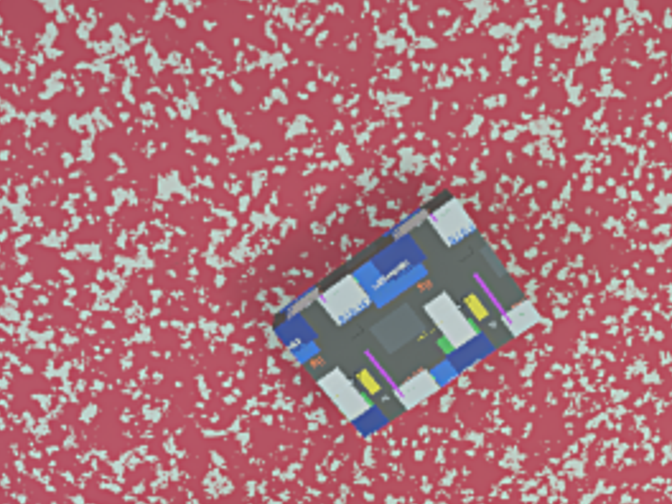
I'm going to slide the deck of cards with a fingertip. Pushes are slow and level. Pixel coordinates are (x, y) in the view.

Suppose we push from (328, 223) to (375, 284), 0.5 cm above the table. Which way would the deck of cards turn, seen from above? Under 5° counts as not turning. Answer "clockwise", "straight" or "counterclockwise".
straight
